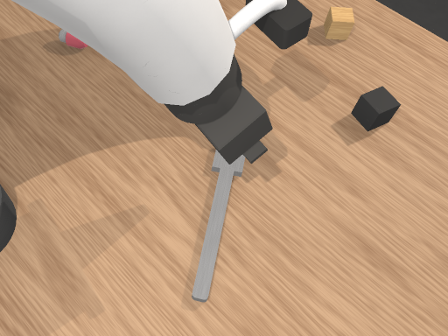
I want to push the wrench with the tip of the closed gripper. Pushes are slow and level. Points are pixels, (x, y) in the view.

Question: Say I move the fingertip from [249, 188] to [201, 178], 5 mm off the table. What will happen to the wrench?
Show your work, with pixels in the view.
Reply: In the view, it goes mostly left.
The center of mass is at [218, 208].
The push's line passes above the center of mass.
Pushing left, above the center of mass, turns it counterclockwise.
Answer: It slides, and turns counterclockwise by about 25° (seen from above).
